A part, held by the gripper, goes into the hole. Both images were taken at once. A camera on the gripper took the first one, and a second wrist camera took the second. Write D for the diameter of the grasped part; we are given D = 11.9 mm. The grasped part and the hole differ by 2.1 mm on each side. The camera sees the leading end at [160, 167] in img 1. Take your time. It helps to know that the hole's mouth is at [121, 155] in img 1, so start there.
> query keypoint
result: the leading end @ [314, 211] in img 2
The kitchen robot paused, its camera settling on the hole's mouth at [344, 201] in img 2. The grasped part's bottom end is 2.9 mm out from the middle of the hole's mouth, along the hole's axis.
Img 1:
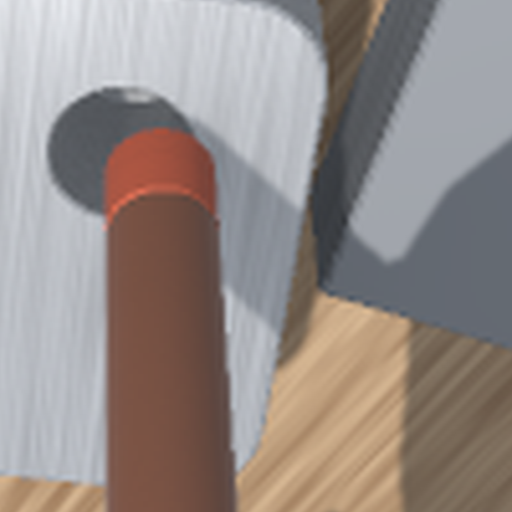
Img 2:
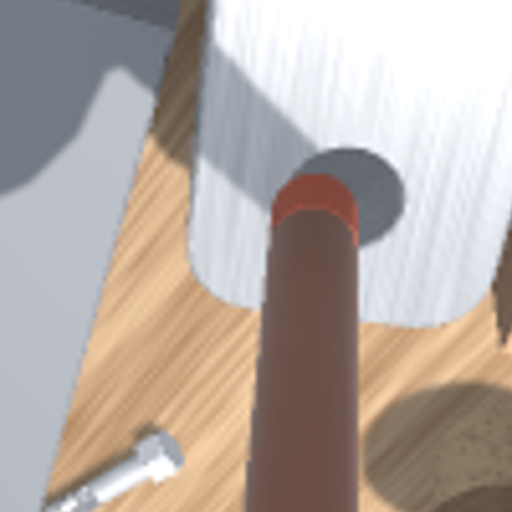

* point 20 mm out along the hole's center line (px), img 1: [115, 238]
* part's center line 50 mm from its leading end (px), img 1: [171, 487]
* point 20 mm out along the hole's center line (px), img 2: [349, 287]
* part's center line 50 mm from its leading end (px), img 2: [306, 391]
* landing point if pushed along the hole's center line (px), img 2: [314, 199]
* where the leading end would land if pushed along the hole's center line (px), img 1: [160, 156]
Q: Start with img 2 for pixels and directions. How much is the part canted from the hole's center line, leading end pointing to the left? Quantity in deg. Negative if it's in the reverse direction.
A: -1
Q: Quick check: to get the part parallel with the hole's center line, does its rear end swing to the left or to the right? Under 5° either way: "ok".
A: ok
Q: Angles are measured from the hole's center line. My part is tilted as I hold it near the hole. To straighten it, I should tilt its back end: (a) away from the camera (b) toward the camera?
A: a
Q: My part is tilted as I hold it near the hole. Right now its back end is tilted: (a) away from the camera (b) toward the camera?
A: b
